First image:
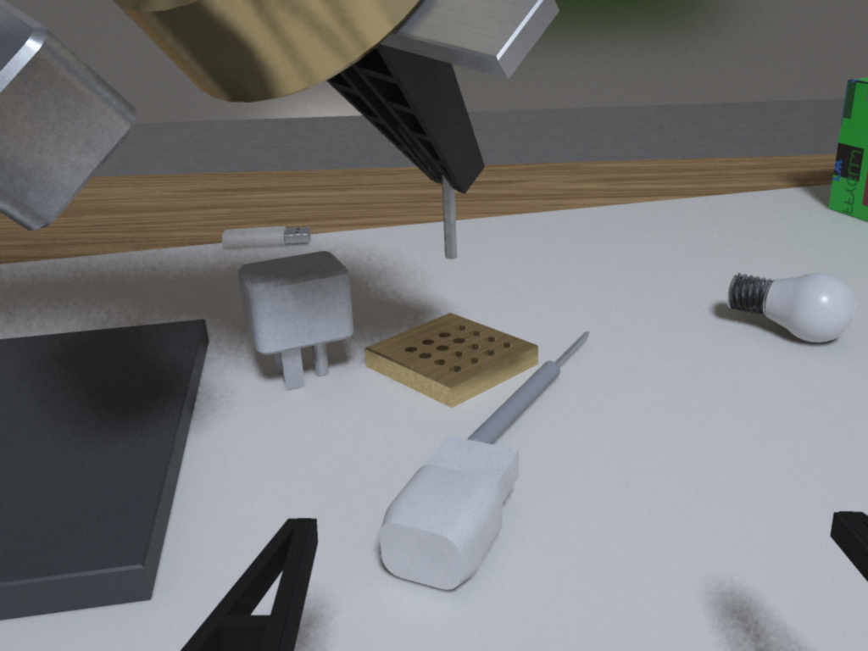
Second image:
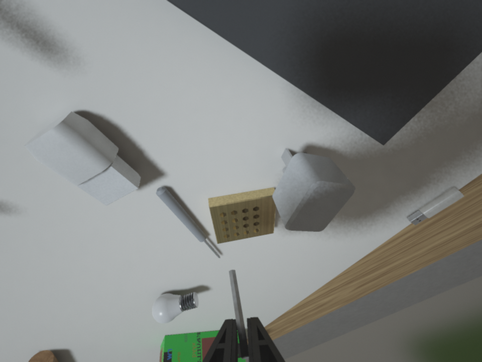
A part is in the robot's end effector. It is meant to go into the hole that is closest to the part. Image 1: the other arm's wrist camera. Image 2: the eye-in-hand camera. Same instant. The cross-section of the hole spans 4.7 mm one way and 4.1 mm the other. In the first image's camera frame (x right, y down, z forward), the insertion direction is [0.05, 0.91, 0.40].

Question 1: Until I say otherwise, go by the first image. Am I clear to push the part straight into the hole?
Yes. It's lined up and straight, so push it straight in.
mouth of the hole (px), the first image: (455, 368)
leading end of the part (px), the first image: (451, 257)
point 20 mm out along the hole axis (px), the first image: (453, 312)
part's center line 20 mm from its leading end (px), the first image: (448, 193)
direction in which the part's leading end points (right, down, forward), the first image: [0.05, 0.91, 0.41]
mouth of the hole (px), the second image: (223, 214)
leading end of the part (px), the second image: (232, 271)
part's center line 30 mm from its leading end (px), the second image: (243, 340)
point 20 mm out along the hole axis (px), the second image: (227, 241)
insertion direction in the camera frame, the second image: [-0.18, -0.64, 0.74]
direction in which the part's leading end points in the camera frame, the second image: [-0.18, -0.64, 0.74]
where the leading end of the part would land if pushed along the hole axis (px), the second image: (223, 214)
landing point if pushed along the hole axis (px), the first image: (455, 368)
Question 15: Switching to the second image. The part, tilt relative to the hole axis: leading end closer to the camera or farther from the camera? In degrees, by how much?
0°
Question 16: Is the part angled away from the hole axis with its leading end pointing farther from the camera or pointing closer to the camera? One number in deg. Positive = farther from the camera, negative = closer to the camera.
0
